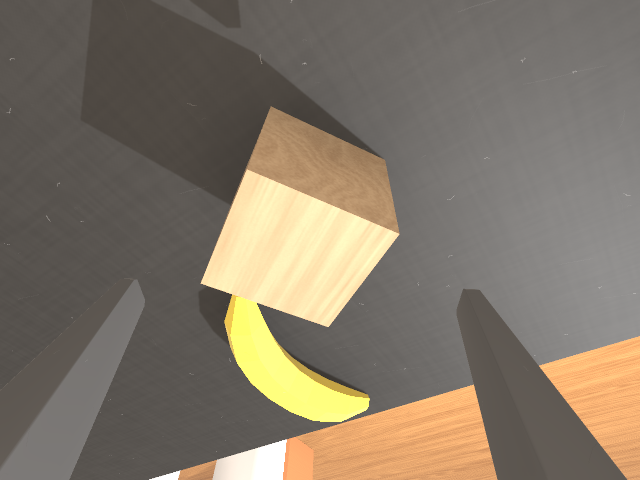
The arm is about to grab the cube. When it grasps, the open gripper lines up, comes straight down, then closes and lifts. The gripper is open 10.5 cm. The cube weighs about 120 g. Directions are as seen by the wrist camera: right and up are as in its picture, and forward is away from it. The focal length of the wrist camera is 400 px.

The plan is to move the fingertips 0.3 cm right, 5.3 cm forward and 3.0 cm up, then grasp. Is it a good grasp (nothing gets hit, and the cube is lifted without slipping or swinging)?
Yes

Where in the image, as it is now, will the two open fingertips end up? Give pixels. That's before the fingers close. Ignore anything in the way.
(197, 210) and (424, 216)

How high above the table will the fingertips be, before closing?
2.4 cm
